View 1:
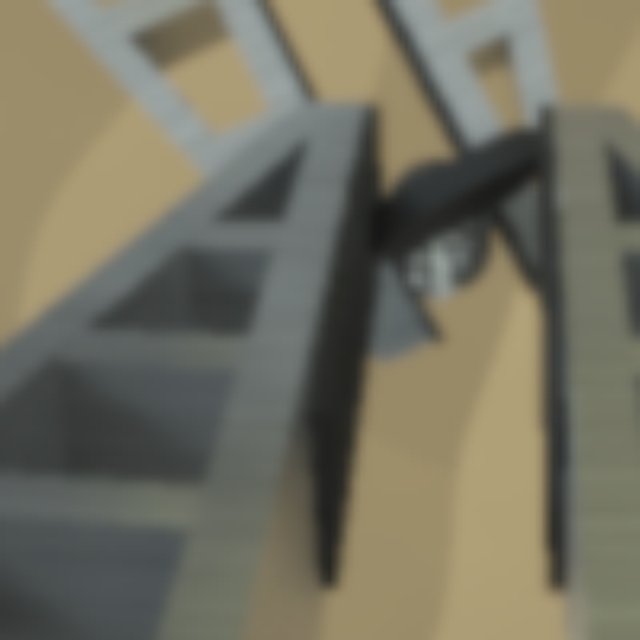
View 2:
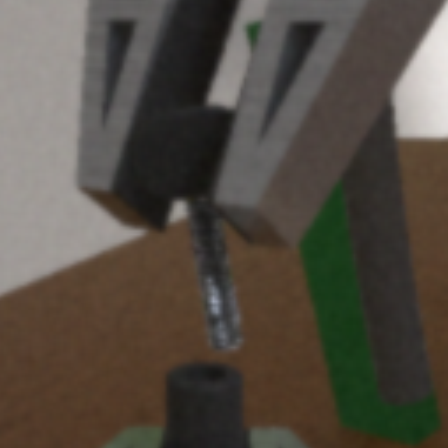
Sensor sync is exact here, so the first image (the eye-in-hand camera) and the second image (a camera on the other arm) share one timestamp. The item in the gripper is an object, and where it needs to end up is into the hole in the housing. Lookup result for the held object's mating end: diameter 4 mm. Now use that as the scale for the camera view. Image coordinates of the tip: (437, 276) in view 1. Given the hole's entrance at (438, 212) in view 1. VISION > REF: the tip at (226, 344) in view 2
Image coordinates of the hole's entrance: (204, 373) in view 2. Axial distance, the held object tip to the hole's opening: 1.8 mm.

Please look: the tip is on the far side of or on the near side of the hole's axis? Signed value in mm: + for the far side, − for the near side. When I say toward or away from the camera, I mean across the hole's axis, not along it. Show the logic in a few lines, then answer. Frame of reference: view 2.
Tip at (226, 344), hole at (204, 373)
Gap along the axis ≈ 1.8 mm
Pushed straight in, it lands at (226, 359)
Its miss has a component of 14.2 px to the far side
Scale that way ≈ 3.03 px/mm
Offset = 14.2 / 3.03 = 4.7 mm
Answer: 4.7
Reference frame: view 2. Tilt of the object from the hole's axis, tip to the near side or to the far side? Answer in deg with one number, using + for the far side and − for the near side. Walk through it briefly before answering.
If it were straight, the object would be seen about 71° from end-on
It's seen about 65° from end-on
Its tail end leans 71 - 65 = 6° to the near side, so its tip points to the far side
Answer: 6
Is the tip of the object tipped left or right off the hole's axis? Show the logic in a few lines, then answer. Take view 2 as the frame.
Tip at (226, 344)
20 mm back along its center line: (198, 181)
If it were straight, that would be at (226, 174)
The difference has a component of 27.6 px left
At about 9.06 px/mm, that's 27.6 / 9.06 = 3.0 mm
Its tail end leans asin(3.0 / 20) = 9° that way, so its tip points right
Answer: Right
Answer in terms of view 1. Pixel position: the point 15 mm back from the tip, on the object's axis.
(448, 226)
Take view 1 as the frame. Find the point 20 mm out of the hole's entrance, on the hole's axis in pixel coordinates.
(430, 182)
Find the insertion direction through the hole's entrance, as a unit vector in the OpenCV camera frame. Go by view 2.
[0.00, 0.98, 0.20]
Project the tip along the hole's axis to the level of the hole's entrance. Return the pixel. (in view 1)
(438, 278)
